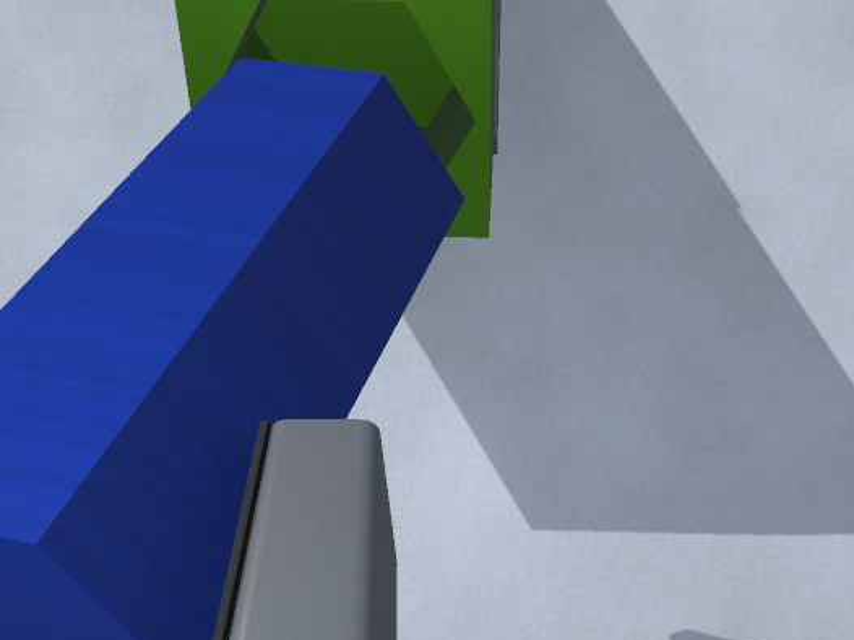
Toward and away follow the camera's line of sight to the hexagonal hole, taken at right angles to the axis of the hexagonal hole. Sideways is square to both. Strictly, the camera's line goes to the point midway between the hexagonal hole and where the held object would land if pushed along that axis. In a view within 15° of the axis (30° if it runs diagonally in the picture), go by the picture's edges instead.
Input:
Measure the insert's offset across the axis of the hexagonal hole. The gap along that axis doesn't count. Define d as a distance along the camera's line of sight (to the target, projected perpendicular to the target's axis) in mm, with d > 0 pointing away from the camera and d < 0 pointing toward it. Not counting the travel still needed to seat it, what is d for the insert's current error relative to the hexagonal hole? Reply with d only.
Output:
2.0
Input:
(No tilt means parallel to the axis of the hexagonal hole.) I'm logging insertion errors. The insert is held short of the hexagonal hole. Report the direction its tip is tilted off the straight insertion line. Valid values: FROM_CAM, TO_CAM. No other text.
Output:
TO_CAM
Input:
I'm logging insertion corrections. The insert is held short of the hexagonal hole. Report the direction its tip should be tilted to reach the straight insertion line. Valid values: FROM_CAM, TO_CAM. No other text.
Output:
FROM_CAM
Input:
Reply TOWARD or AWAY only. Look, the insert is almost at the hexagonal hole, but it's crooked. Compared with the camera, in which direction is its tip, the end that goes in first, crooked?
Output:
TOWARD
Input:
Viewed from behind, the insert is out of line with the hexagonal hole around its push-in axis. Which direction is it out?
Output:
Counterclockwise
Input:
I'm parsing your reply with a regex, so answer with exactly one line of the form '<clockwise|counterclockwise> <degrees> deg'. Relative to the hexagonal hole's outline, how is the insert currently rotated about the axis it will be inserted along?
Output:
counterclockwise 2 deg
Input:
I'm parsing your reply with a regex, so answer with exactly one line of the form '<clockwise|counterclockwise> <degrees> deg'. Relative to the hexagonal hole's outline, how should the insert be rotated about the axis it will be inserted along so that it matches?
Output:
clockwise 2 deg
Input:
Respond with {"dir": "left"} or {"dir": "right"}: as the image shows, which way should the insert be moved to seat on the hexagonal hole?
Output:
{"dir": "left"}
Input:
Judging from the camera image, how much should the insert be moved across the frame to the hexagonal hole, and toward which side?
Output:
0.9 mm toward the left
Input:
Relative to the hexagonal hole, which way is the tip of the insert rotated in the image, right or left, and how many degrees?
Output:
Right, 11 degrees
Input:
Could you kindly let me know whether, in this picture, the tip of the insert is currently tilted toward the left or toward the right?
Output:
The tip is tilted toward the right.
